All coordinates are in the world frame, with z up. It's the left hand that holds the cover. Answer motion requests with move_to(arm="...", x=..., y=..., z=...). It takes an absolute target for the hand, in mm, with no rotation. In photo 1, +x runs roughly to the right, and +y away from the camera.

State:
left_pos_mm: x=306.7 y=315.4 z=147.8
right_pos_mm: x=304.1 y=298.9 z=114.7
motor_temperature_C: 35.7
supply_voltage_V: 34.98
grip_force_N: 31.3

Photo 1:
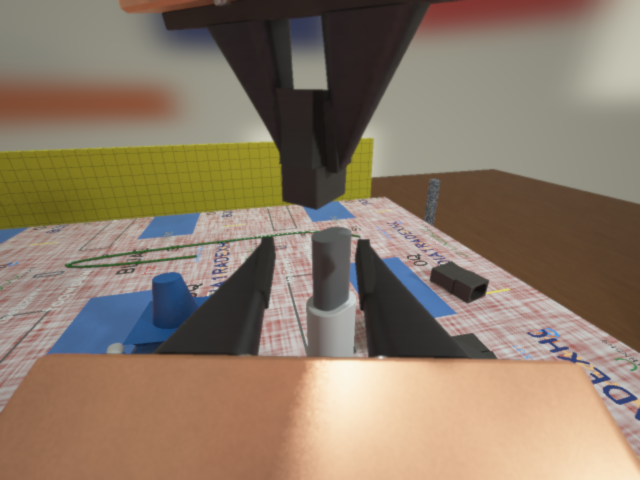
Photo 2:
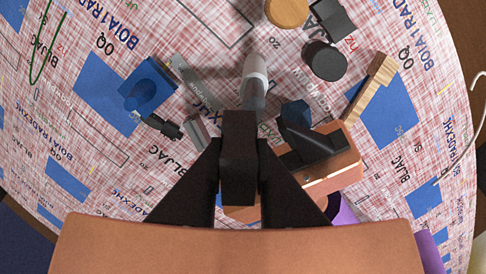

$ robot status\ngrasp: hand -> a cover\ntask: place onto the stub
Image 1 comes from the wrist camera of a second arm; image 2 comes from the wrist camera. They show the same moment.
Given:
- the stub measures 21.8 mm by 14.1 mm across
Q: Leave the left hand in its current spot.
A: move_to(arm="left", x=306.7, y=315.4, z=147.8)
